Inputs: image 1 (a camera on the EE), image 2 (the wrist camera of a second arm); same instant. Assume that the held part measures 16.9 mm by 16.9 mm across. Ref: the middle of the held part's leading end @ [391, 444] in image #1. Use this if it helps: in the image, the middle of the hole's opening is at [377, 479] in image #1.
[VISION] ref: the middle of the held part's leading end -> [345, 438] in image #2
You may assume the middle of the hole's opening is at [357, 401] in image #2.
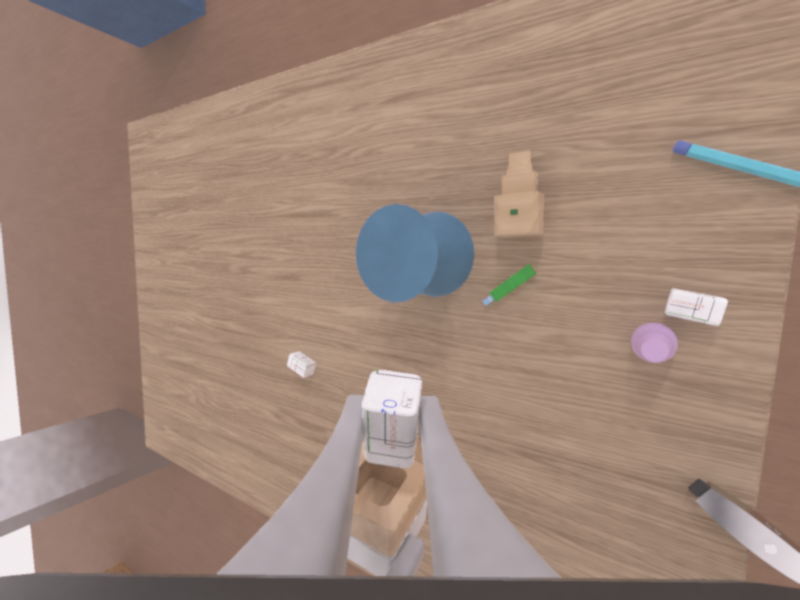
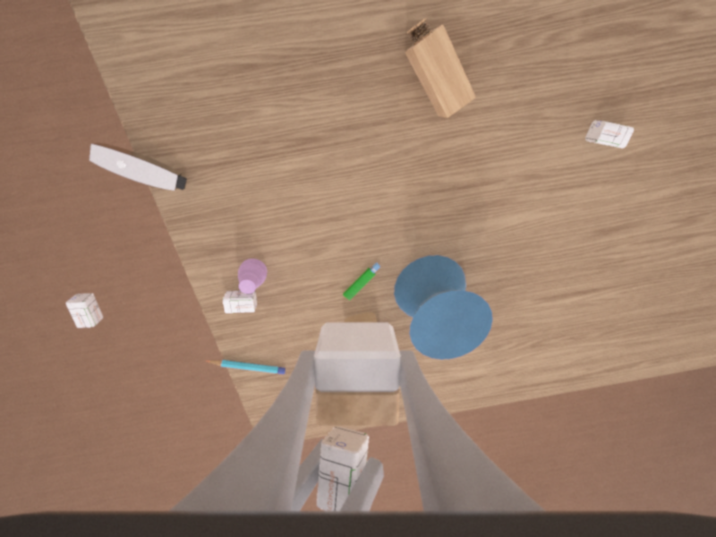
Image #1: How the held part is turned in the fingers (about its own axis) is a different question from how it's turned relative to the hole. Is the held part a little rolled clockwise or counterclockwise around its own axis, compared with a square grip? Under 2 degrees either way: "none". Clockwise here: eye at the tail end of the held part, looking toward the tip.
clockwise
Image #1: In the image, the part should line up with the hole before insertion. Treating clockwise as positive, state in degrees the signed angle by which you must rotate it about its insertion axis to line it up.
+20°
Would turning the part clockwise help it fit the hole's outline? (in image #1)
Yes.
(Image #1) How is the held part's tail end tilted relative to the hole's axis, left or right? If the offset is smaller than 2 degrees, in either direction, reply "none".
none
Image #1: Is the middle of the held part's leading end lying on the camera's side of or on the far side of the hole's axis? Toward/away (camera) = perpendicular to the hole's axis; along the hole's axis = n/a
camera's side
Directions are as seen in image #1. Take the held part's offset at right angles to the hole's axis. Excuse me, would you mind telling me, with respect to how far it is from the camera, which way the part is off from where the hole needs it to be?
Too near the camera
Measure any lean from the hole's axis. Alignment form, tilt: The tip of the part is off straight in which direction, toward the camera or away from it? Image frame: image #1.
The tip is off straight by 11° away from the camera.
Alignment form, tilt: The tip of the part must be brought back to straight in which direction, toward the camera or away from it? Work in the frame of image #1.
The tip must be brought back 11° toward the camera.
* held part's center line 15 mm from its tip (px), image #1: [392, 417]
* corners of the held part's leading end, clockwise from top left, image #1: [374, 422], [417, 428], [411, 468], [364, 461]
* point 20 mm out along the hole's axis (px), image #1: [377, 438]
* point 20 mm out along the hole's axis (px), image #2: [357, 443]
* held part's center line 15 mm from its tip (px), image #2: [342, 472]
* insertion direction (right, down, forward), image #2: [0.00, -0.98, -0.22]
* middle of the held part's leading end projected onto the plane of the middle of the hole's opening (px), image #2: [345, 399]
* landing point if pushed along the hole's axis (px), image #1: [390, 482]
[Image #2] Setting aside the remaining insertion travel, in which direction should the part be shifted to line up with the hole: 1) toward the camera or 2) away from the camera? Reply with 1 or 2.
1
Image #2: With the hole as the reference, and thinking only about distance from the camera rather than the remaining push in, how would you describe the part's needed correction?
Closer to the camera
